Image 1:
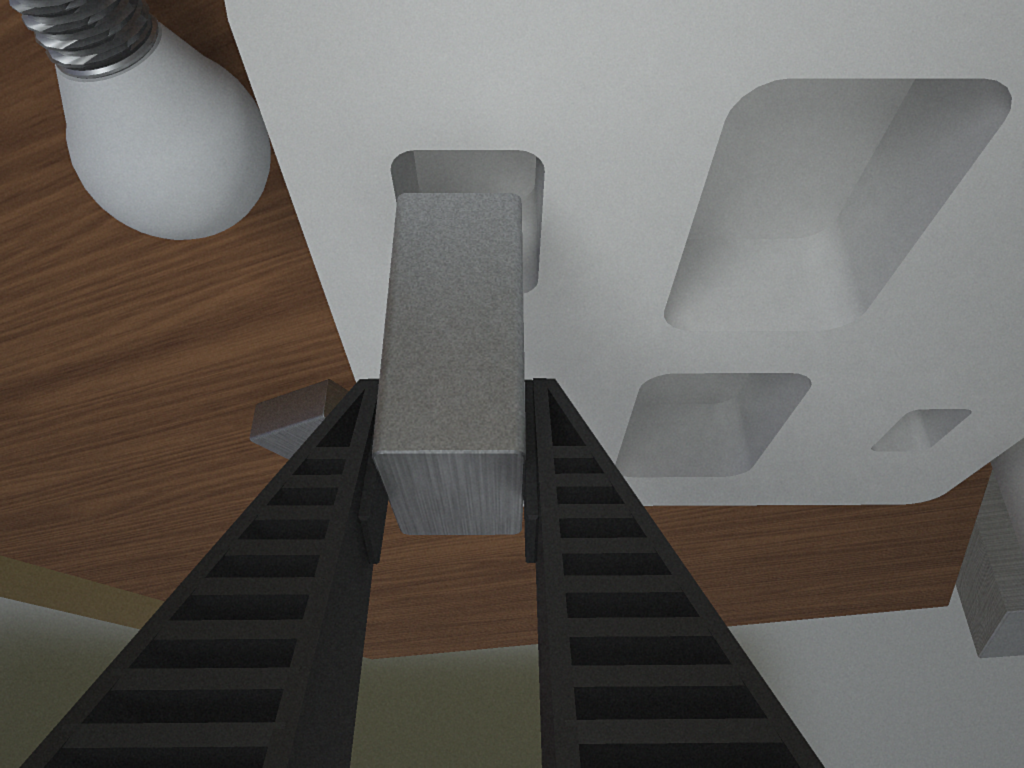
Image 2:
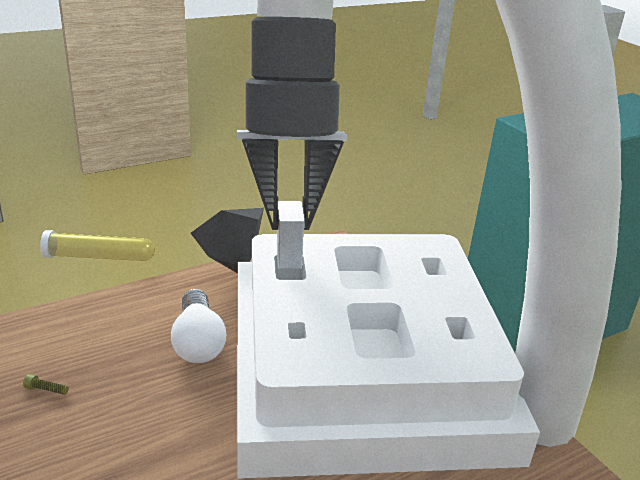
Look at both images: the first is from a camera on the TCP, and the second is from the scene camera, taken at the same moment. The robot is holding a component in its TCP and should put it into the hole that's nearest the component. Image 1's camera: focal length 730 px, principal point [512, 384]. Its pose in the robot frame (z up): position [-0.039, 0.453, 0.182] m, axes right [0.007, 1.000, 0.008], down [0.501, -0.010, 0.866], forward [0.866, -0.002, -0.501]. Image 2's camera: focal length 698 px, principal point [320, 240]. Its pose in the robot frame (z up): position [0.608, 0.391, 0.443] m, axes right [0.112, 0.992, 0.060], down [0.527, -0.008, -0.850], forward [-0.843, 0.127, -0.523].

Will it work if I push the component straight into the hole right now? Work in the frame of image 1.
Yes. It's lined up and straight, so slide it straight in.
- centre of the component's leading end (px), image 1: [464, 258]
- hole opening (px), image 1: [471, 231]
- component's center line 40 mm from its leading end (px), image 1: [457, 445]
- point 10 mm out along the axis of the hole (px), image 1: [470, 270]
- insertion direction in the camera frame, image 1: [-0.01, -0.87, 0.50]
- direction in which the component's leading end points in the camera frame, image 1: [-0.01, -0.87, 0.50]
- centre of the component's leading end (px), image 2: [288, 258]
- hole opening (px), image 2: [290, 266]
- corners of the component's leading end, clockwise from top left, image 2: [276, 247], [299, 247], [302, 268], [278, 269]
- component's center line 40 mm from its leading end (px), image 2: [290, 220]
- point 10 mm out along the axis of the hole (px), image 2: [290, 257]
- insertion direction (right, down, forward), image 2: [-0.06, 0.85, 0.52]
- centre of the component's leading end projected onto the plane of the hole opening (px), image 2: [288, 265]
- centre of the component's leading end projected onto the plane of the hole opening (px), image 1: [465, 225]
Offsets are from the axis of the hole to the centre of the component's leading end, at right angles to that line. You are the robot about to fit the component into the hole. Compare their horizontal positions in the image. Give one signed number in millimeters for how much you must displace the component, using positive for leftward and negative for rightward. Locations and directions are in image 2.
-1.4 mm
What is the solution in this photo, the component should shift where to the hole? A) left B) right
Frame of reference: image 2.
B
